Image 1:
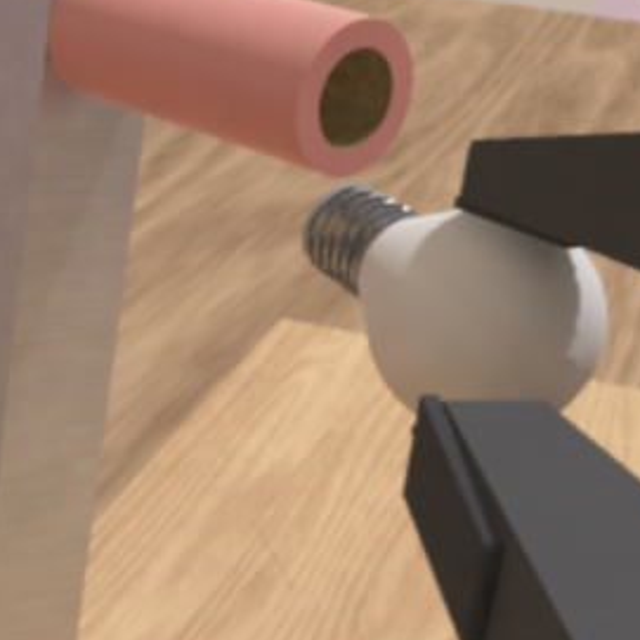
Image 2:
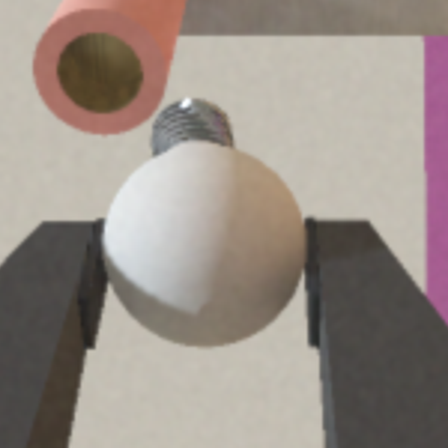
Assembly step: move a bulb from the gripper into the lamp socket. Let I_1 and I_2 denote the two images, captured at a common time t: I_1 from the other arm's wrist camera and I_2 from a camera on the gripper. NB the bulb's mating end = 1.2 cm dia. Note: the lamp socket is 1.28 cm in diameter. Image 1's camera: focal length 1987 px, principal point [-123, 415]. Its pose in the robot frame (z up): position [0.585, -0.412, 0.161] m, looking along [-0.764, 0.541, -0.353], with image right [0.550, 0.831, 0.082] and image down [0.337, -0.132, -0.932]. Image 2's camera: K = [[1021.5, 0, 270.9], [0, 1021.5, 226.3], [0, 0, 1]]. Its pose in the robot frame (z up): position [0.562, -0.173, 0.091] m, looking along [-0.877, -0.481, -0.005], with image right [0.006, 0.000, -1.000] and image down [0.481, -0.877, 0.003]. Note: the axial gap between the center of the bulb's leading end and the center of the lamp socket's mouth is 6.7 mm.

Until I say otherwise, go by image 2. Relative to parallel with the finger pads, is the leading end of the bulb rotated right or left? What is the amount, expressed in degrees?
7° left
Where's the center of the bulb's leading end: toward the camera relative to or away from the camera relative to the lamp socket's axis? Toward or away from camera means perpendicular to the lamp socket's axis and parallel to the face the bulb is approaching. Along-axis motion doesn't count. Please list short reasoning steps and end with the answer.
Image 2: leading end at [191, 131], lamp socket at [100, 73]
Image 1: leading end at [340, 225], lamp socket at [356, 98]
Let g be the gap along the axis, d the offset away from image 2's camera, and s the offset to the right in image 2
s ≈ 15.0 mm
In image 2 it looks 2.6 mm out along the axis: 0.38 g + 0.92 d - 0.12 s = 2.6
In image 1 it looks 3.1 mm out along the axis: 0.75 g - 0.66 d - 0.04 s = 3.1
Solving: g = 6.7 mm, d = 2.0 mm
So: Away
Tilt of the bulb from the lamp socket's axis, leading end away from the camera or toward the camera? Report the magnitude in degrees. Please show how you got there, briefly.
Leading end at [191, 131]
30 mm back along its center line: [207, 261]
If it were straight, that would be at [175, 231]
The difference has a component of 22.7 px away from the camera
At about 7.15 px/mm, that's 22.7 / 7.15 = 3.2 mm
Its rear end leans asin(3.2 / 30) = 6° that way, so its leading end points toward the camera
So: 6° toward
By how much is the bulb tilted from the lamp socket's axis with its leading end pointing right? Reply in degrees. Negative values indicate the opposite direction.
-9
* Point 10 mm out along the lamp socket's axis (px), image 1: [417, 117]
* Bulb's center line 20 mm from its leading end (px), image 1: [444, 294]
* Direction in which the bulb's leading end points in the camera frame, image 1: [-0.41, -0.47, 0.79]
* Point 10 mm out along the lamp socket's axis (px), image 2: [90, 98]
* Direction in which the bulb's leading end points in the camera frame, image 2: [-0.13, -0.60, 0.79]
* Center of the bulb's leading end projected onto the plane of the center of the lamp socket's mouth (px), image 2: [193, 114]
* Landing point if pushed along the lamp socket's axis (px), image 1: [300, 211]
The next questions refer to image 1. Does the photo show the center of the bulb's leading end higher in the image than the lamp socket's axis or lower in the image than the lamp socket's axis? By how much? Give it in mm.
15.0 mm lower
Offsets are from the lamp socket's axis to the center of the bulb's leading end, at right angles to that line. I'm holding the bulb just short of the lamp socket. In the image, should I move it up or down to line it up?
up
